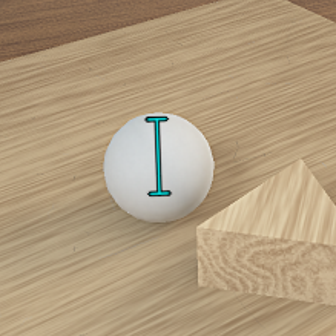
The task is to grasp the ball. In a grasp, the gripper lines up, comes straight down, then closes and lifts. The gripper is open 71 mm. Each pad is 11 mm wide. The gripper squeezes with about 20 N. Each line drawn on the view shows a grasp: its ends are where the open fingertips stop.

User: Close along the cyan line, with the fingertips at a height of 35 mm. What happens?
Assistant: It's held firmly, and lifts cleanly.
